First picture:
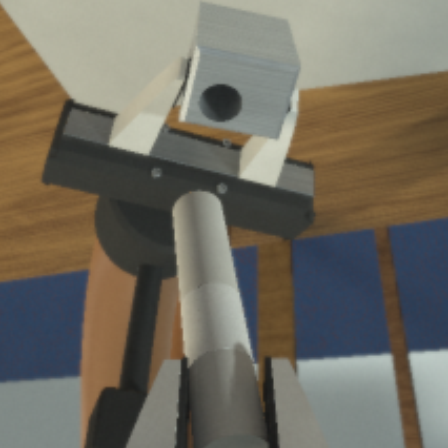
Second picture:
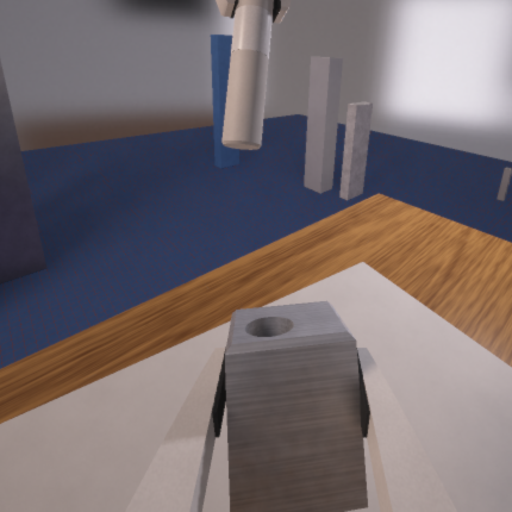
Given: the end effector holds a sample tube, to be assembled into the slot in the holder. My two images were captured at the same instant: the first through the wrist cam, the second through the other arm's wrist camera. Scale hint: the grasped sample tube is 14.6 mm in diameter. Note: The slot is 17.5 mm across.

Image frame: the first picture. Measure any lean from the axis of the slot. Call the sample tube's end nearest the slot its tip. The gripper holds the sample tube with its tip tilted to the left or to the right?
The tip is tilted to the left.

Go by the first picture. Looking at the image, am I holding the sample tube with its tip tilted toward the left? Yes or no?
Yes

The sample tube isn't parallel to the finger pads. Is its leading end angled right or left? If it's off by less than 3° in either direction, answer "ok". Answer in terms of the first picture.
left

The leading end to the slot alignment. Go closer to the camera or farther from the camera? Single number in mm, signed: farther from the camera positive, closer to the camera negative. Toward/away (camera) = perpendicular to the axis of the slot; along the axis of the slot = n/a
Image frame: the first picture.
1.4
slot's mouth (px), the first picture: (220,103)
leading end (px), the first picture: (197,208)
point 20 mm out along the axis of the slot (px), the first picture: (220,130)
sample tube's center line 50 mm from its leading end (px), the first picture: (219,362)
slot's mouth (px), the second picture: (269,326)
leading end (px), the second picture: (241,146)
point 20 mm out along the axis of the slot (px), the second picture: (266,268)
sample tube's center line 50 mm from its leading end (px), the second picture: (253,22)
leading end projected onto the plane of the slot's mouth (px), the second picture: (248,328)
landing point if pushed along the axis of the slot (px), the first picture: (202,99)
